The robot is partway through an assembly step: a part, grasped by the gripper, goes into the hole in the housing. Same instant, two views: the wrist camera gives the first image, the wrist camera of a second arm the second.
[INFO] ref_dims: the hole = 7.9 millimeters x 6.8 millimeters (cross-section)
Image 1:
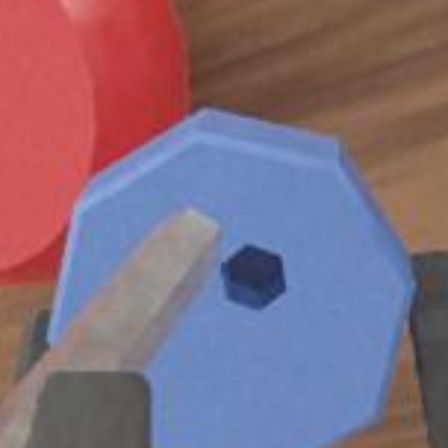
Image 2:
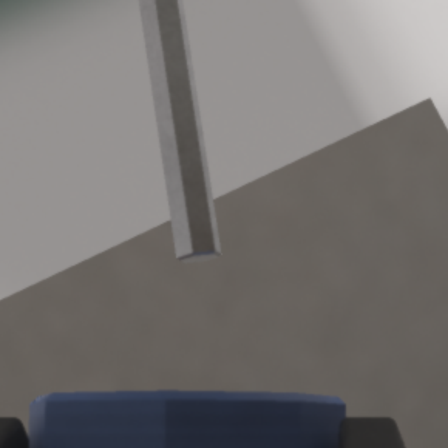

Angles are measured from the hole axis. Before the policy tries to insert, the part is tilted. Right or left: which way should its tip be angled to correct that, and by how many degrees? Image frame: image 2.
Left, 9 degrees

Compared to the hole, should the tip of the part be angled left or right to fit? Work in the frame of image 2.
Left.

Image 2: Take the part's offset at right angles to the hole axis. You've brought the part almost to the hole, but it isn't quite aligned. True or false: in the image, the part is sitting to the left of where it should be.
True

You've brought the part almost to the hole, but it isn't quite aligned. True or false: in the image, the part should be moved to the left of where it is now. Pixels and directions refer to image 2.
False

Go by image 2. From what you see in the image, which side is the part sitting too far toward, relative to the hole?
The left

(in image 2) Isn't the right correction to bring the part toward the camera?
Yes

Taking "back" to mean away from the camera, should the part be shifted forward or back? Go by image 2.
forward
